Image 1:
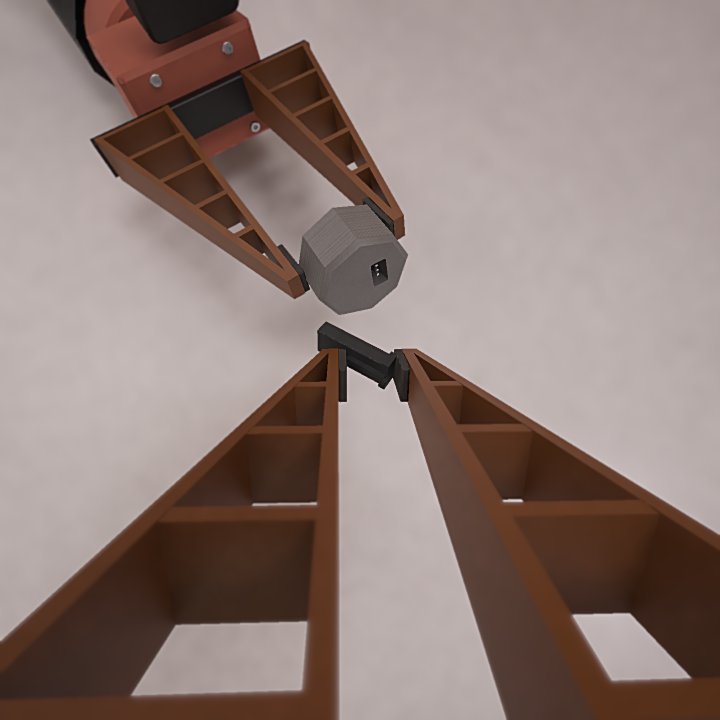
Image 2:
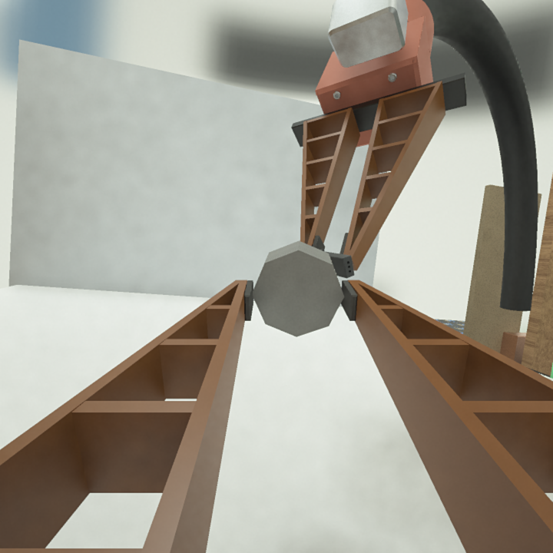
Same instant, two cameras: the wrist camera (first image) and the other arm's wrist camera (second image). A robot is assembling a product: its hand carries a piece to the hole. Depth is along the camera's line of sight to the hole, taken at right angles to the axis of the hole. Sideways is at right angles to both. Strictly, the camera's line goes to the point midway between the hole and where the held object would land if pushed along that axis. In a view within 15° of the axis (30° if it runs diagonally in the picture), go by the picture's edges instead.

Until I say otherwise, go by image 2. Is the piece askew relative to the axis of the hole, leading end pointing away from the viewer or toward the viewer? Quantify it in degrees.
1.0 degrees toward

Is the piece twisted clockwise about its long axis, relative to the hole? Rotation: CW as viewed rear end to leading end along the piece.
Yes

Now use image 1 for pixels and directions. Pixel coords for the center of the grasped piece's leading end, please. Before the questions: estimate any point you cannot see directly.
(321, 335)

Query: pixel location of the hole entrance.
(379, 272)

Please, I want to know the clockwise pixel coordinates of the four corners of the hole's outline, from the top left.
(370, 265), (385, 258), (388, 279), (374, 287)

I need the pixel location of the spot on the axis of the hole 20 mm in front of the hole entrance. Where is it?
(414, 316)

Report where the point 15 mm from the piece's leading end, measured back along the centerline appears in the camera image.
(366, 359)

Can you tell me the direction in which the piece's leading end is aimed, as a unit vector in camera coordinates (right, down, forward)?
[-0.85, -0.45, 0.28]

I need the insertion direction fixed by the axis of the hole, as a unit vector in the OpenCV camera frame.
[-0.46, -0.72, 0.51]

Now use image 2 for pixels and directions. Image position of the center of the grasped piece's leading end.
(349, 267)

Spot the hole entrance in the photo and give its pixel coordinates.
(286, 279)

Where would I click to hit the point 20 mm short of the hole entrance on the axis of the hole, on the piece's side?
(288, 265)

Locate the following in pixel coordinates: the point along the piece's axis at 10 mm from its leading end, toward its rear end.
(335, 264)

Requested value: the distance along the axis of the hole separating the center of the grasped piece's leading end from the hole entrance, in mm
12.5

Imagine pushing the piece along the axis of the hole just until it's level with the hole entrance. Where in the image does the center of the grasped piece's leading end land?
(353, 275)

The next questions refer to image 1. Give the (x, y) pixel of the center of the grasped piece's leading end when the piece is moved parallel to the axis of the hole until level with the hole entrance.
(303, 306)

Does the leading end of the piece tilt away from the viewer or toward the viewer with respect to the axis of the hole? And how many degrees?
14.8 degrees toward

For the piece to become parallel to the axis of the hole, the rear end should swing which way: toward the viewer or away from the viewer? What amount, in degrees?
14.8 degrees toward

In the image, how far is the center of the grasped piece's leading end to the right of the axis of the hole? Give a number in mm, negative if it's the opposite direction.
-24.7
